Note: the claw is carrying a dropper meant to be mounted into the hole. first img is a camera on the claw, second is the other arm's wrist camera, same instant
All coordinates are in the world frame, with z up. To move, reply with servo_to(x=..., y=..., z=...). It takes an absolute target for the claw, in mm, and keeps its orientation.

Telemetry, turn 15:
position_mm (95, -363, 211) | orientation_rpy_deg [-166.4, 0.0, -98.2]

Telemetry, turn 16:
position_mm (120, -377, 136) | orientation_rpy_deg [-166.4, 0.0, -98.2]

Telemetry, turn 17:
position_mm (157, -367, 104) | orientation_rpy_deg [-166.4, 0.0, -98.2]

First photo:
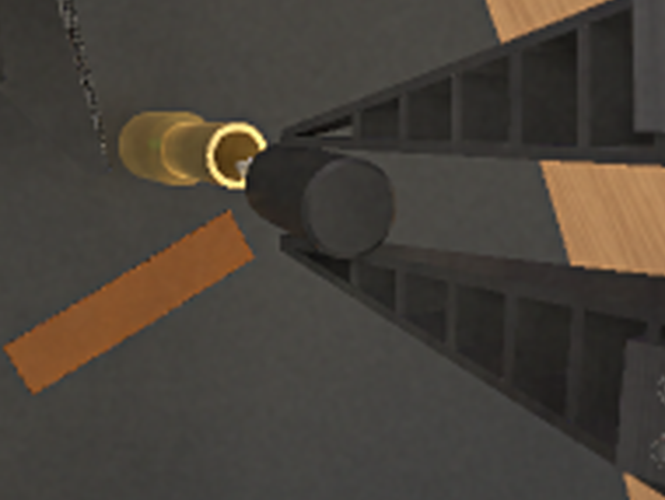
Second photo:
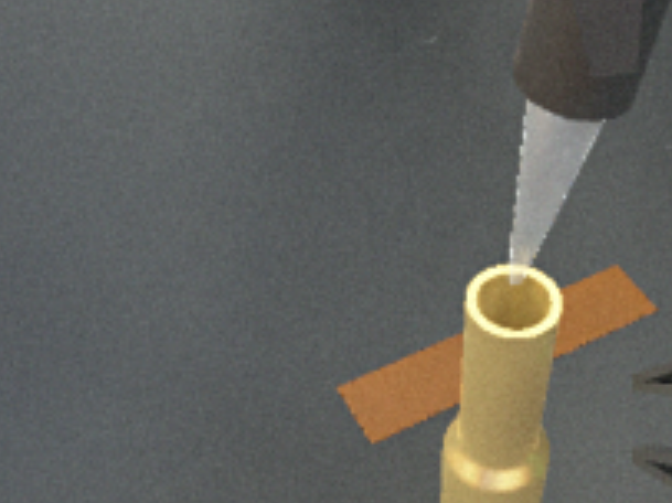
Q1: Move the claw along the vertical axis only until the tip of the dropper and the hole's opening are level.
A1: servo_to(x=157, y=-367, z=102)
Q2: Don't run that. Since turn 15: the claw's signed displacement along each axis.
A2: (62, -4, -107)
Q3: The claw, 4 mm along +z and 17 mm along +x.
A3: servo_to(x=174, y=-367, z=108)
